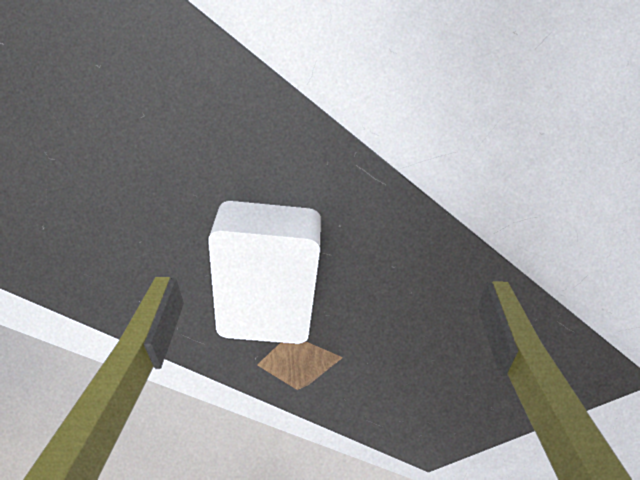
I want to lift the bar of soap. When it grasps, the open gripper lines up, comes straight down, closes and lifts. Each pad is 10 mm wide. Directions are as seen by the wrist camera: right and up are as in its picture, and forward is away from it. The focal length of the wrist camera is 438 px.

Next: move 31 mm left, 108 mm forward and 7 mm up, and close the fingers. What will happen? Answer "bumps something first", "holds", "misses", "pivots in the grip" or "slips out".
holds
